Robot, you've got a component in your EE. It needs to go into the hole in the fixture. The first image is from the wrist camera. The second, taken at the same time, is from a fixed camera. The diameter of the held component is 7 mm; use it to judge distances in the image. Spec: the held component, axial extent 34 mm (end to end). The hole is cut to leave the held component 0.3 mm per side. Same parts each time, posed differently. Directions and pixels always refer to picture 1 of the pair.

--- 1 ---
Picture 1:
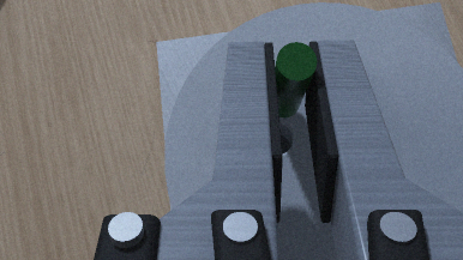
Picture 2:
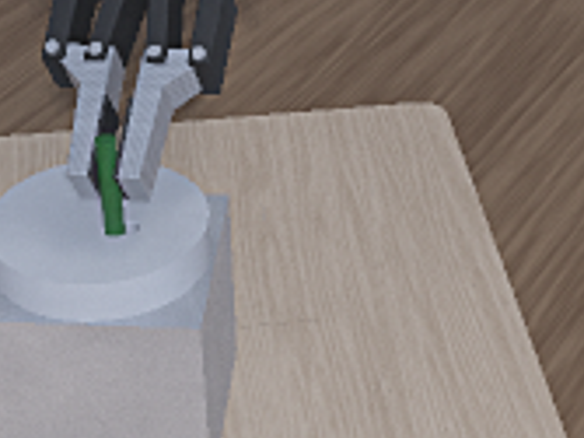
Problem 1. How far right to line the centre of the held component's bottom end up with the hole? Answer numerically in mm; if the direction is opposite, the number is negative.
-2.0

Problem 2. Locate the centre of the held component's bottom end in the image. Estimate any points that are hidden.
(284, 102)

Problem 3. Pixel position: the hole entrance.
(276, 138)

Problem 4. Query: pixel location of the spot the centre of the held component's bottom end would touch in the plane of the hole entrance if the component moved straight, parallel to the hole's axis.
(283, 106)

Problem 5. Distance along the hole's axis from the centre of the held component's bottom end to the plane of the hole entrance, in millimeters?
3.2 mm

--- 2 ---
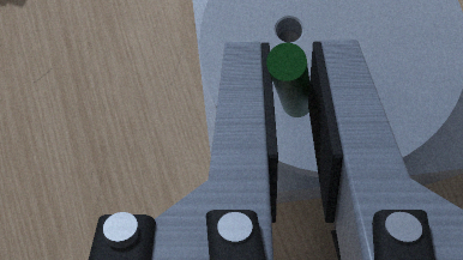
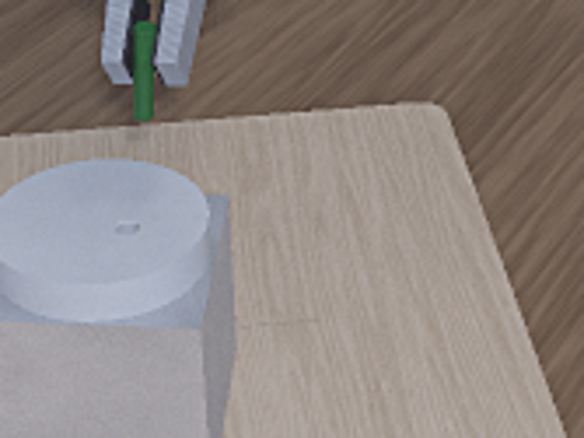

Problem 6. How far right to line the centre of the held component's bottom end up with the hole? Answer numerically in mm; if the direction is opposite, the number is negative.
-0.2

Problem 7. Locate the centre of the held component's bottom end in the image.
(297, 102)

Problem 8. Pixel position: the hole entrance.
(289, 29)

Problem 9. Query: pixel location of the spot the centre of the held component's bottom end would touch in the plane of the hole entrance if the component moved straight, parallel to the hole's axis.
(293, 123)

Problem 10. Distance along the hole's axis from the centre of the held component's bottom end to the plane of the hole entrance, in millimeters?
27.2 mm

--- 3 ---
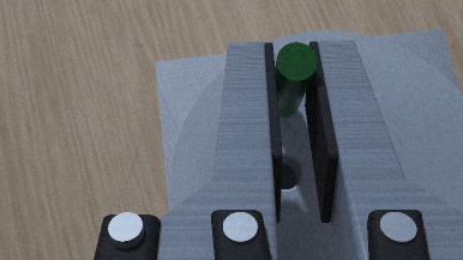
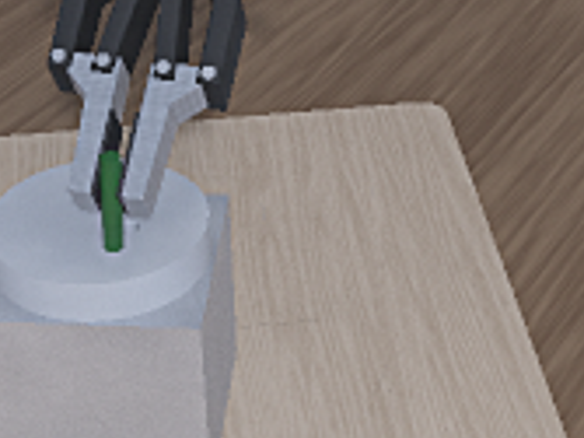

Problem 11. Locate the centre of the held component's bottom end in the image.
(284, 102)

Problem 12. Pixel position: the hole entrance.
(285, 172)

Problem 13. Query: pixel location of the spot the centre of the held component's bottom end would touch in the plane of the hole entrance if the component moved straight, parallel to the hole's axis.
(283, 105)

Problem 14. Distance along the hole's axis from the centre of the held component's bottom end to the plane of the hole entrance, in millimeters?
2.8 mm

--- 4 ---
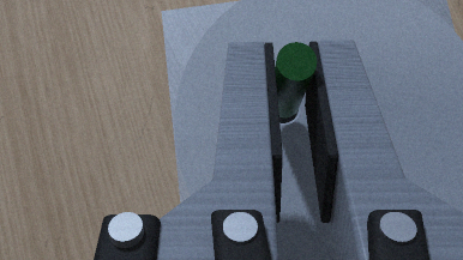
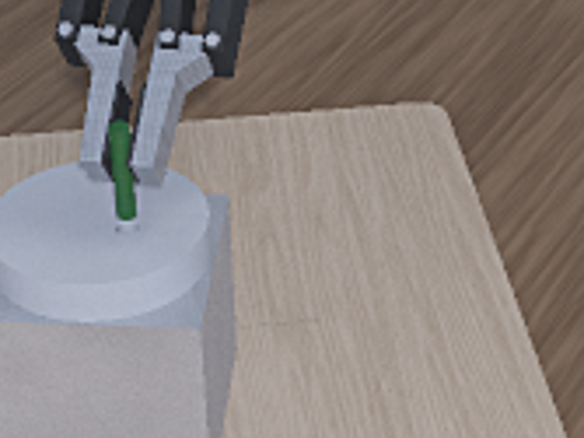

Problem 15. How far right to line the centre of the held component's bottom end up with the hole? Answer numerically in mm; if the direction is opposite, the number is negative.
0.0

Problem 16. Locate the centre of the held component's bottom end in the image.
(284, 102)

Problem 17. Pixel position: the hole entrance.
(283, 107)

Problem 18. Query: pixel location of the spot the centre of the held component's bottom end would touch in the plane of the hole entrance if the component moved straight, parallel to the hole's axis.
(283, 107)

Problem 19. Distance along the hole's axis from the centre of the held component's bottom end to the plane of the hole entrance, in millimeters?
5.0 mm

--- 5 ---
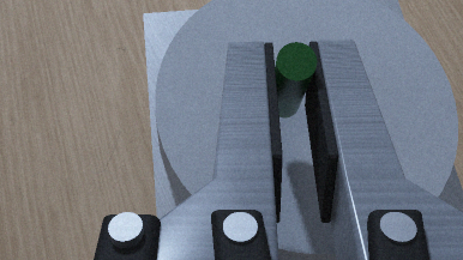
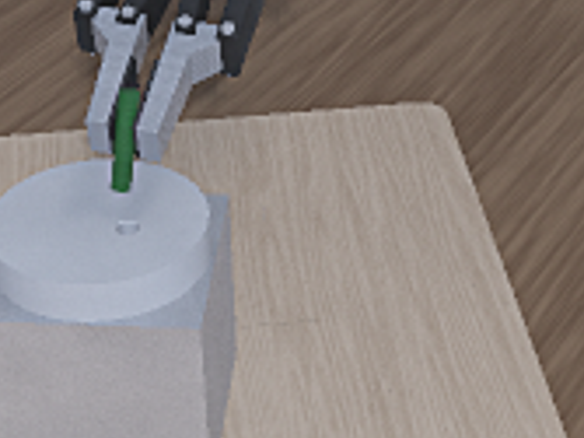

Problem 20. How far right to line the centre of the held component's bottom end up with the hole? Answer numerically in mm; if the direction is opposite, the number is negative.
-6.8

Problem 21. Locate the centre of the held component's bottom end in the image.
(284, 102)

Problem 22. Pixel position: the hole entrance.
(259, 85)

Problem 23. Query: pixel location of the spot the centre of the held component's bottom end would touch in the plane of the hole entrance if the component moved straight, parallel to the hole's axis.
(278, 119)

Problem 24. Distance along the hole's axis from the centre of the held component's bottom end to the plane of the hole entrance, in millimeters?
9.1 mm
